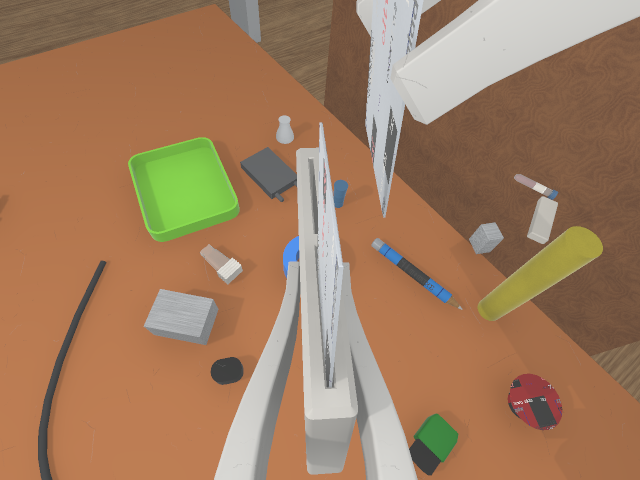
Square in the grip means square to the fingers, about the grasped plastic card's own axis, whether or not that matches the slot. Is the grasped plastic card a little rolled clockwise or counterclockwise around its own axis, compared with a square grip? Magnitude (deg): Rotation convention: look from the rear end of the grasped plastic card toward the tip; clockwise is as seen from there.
clockwise, 0.6°

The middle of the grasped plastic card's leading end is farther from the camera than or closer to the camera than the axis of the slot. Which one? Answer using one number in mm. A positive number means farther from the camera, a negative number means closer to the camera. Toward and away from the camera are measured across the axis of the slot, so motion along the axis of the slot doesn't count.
6.4

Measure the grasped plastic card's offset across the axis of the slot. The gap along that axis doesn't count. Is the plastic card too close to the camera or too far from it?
Too far

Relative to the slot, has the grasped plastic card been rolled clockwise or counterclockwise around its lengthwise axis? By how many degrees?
0.0°

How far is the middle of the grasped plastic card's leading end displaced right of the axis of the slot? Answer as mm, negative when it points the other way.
26.5

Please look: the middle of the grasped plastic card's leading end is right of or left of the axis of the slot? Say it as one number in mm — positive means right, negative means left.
26.5

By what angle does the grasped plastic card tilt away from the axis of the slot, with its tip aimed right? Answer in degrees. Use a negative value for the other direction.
3.1

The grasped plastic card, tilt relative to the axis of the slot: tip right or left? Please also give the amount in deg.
right, 3.1°

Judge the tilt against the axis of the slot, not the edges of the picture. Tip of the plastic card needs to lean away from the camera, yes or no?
No
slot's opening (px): (314, 190)
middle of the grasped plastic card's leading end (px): (374, 167)
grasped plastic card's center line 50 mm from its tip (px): (385, 63)
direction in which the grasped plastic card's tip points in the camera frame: [0.06, 0.50, 0.87]
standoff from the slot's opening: 10.4 mm
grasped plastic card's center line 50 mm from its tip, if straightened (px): (392, 45)
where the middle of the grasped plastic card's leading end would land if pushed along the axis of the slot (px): (371, 186)
